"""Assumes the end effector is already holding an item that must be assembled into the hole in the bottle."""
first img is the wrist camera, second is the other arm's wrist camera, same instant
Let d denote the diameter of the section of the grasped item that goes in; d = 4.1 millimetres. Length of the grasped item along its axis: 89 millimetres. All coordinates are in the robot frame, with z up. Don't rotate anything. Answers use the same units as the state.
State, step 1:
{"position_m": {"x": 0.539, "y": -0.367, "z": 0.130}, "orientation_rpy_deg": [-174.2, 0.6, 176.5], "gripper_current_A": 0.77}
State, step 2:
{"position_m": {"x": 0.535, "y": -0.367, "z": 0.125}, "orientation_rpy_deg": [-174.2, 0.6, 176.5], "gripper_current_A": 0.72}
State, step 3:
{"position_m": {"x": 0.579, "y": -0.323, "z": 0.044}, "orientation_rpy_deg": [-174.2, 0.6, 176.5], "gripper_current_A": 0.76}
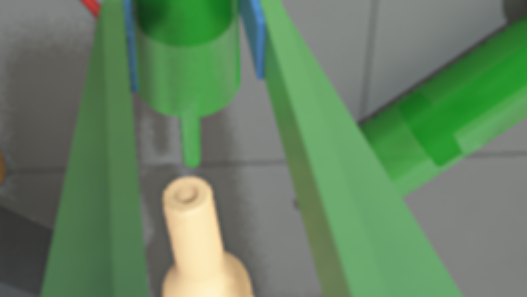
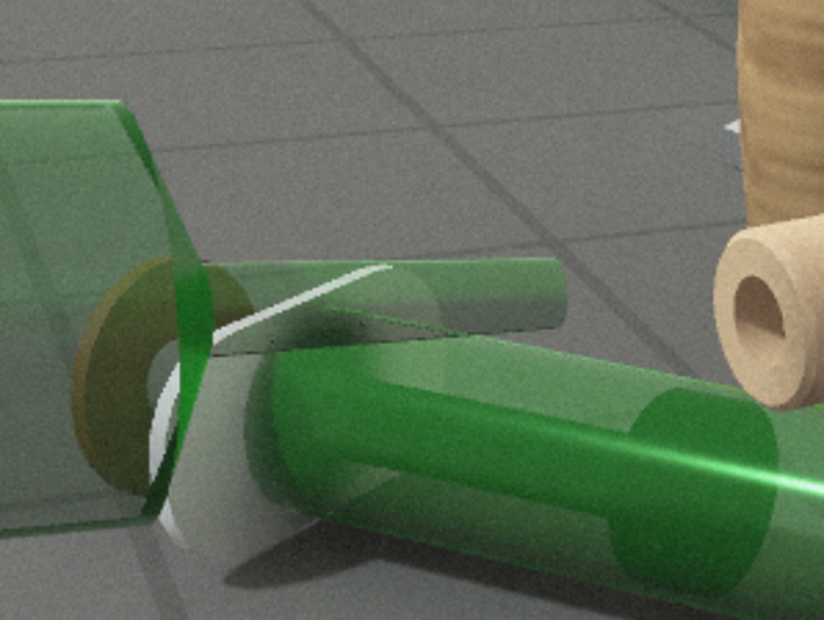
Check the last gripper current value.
0.76 A
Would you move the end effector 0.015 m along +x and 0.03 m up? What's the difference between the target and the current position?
{"x": 0.015, "y": 0.000, "z": 0.030}
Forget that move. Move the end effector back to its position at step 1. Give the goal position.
{"x": 0.539, "y": -0.367, "z": 0.130}
